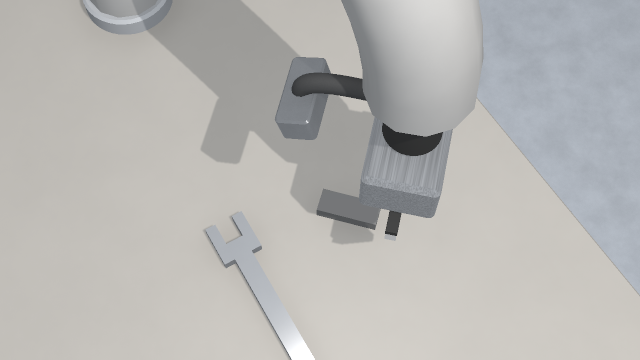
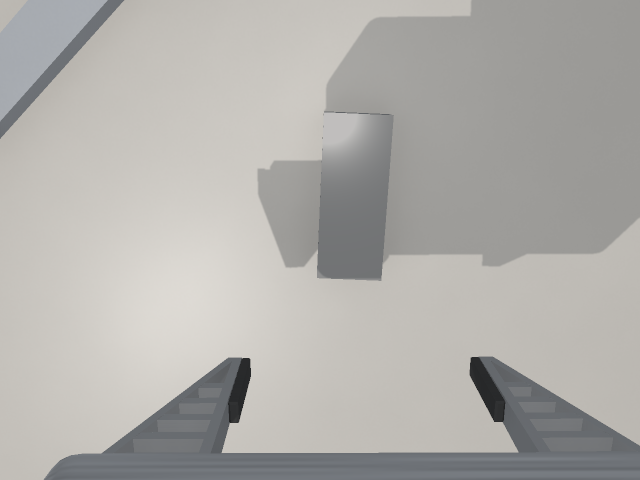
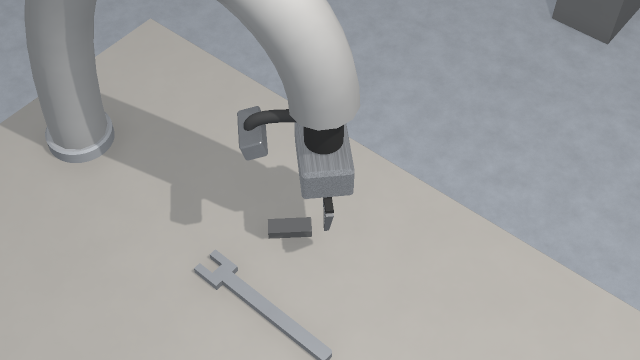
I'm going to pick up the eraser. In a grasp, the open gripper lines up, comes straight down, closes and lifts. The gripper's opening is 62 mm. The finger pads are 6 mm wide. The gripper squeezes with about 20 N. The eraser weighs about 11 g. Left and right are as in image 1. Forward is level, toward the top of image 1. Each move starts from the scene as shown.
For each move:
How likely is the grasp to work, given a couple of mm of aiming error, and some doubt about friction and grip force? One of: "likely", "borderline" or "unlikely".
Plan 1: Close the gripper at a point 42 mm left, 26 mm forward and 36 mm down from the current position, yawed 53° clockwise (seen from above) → unlikely
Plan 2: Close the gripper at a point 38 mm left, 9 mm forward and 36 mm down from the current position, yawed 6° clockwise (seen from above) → borderline
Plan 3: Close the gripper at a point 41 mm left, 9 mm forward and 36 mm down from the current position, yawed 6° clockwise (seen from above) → likely
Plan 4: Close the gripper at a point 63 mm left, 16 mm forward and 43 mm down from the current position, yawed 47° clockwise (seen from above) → unlikely
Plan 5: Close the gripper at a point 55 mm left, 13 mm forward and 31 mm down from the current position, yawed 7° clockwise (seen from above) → unlikely
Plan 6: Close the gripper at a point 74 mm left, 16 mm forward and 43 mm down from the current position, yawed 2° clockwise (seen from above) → unlikely
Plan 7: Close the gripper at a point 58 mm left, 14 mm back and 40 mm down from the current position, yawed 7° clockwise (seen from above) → unlikely
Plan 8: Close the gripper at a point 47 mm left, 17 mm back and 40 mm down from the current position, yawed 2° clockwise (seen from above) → unlikely
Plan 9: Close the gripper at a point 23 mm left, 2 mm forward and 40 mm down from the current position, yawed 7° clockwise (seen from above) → likely
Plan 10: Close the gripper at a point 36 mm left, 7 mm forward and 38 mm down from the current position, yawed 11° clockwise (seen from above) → likely
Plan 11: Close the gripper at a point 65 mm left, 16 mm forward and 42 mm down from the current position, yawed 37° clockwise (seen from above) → unlikely
